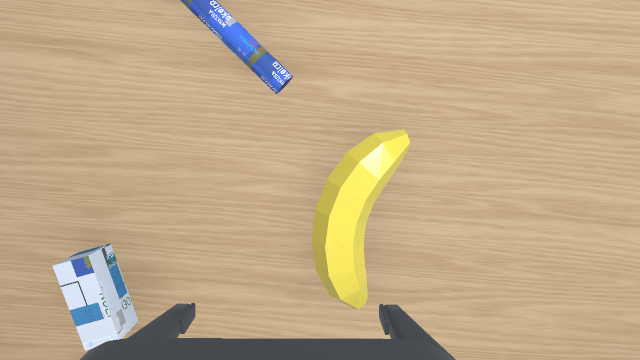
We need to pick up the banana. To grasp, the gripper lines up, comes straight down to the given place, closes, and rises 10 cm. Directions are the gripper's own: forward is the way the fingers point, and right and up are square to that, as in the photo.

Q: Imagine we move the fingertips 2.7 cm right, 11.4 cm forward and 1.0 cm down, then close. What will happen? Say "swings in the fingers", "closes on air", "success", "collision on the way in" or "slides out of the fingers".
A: success
